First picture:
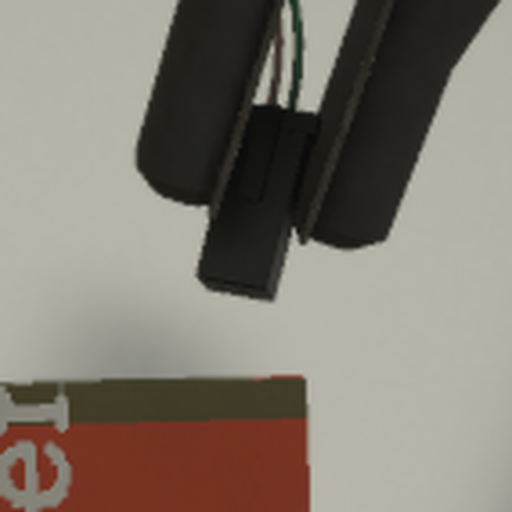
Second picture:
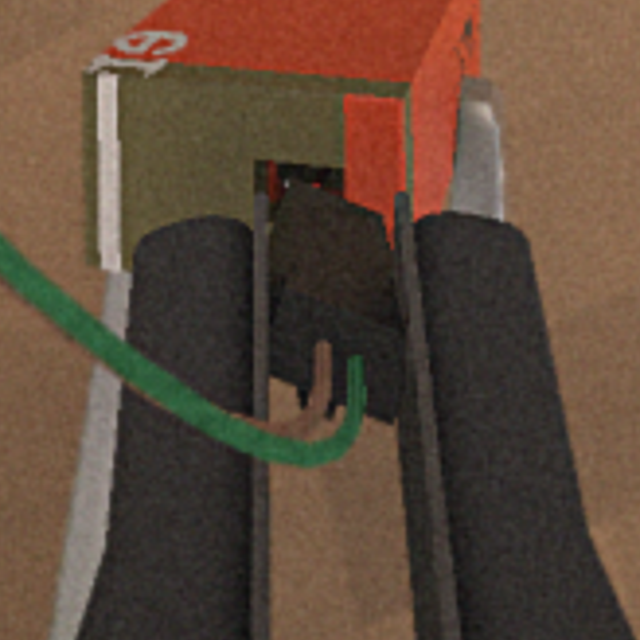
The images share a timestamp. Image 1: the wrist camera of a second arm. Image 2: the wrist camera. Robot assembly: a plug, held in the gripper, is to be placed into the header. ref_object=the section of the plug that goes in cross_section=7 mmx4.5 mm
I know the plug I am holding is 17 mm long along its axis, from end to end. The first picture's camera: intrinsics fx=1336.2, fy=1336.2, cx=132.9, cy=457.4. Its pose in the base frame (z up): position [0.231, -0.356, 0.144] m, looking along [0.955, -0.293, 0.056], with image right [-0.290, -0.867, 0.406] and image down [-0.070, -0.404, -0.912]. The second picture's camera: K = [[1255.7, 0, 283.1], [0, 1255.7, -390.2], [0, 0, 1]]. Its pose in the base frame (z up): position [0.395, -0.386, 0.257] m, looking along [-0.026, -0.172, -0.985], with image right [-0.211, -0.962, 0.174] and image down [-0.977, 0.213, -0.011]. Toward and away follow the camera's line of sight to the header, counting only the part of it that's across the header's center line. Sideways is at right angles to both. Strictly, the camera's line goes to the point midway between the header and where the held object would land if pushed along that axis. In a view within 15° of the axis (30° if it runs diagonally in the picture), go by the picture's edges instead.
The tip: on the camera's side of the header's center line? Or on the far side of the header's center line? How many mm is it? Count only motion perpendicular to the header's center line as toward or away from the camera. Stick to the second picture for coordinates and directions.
camera's side, 4.1 mm

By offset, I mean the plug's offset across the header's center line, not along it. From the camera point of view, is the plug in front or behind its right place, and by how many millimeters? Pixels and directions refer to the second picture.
In front, 4.1 mm

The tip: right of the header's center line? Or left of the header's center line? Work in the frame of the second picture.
right

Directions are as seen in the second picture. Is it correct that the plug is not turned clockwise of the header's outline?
No

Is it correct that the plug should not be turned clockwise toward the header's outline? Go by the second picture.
Yes

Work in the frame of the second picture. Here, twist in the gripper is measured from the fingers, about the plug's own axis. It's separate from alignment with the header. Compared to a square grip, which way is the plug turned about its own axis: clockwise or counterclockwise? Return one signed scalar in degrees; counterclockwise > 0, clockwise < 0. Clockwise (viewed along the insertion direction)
-23

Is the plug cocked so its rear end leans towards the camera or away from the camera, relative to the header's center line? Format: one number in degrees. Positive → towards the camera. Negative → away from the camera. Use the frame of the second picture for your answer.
+11

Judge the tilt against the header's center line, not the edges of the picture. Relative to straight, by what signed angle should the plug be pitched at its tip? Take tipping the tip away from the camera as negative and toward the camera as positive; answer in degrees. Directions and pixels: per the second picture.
+11°

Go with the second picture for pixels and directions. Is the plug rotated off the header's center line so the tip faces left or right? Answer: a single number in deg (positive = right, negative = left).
-13
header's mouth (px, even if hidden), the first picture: (195, 382)
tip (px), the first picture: (234, 290)
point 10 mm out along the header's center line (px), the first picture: (192, 274)
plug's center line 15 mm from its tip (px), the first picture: (273, 140)
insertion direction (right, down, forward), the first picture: [0.03, 1.00, 0.00]
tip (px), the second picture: (325, 224)
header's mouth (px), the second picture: (298, 195)
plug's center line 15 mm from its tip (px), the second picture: (337, 335)
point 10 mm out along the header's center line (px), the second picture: (262, 258)
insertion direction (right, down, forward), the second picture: [0.27, 0.00, 0.96]
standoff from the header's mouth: 8.7 mm
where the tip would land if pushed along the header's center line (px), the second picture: (352, 171)
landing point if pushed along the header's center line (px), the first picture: (237, 383)

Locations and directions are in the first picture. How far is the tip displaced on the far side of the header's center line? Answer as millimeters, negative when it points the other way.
+3.1

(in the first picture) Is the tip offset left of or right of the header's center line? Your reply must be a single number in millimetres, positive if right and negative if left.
+3.9

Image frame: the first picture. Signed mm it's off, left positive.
-3.9 mm
